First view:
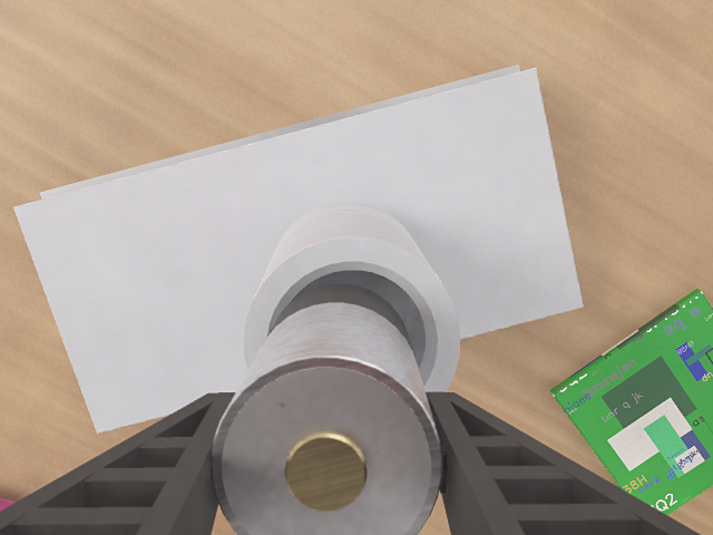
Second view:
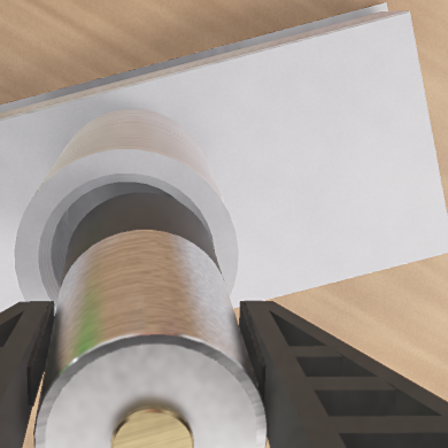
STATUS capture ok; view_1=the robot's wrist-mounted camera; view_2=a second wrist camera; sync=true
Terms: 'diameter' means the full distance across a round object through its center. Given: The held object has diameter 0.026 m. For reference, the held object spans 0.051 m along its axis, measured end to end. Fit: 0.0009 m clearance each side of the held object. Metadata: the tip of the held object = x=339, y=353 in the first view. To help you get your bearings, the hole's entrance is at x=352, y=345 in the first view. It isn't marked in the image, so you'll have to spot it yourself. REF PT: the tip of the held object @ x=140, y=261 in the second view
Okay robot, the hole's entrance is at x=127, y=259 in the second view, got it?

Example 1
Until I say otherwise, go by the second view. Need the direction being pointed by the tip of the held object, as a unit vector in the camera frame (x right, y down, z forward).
[-0.07, -0.28, 0.96]
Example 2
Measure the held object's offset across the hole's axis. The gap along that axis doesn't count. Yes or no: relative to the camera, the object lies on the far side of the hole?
No
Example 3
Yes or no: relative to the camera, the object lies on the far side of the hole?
No
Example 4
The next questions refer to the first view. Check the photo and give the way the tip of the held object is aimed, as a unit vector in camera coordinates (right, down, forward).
[0.00, -0.14, 0.99]
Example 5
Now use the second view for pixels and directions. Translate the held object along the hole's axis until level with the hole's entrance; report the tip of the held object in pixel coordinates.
x=140, y=256
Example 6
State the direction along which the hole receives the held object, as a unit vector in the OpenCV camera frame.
[-0.04, -0.21, 0.98]
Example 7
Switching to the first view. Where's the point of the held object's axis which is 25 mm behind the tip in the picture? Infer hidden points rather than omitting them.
x=334, y=397
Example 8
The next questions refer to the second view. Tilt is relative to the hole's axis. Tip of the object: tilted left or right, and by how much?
Left by 2°
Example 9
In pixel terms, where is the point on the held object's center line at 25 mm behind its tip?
x=145, y=330
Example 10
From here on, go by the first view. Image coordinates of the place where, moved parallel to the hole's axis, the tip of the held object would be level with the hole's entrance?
x=339, y=348
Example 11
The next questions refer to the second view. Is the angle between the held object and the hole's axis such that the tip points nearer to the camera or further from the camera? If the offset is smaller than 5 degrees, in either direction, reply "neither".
neither
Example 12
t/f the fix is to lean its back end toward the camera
true
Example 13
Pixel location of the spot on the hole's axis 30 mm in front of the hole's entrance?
x=120, y=328
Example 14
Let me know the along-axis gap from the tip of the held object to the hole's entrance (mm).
3
